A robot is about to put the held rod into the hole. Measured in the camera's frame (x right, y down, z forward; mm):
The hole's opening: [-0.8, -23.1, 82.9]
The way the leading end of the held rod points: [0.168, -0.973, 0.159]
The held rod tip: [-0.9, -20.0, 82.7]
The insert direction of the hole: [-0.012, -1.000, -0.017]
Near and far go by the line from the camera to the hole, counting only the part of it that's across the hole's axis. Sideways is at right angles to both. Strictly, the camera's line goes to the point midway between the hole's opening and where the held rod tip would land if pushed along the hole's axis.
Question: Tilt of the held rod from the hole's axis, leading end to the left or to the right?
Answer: Right
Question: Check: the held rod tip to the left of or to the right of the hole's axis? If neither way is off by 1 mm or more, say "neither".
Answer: neither
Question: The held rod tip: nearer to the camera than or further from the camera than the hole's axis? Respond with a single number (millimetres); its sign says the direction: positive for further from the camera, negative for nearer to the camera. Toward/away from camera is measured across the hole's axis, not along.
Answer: -0.2
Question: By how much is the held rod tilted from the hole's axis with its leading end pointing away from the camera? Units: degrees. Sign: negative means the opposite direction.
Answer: +10
